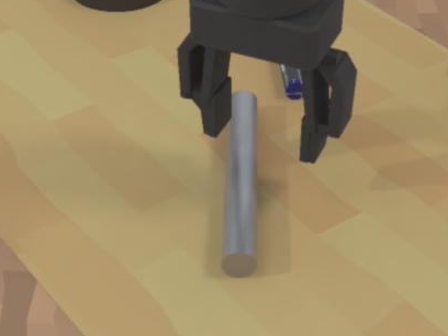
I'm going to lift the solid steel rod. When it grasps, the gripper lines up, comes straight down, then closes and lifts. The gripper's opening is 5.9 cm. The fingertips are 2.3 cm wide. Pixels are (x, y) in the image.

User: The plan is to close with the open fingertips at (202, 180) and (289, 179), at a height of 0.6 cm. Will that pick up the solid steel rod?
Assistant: Yes.
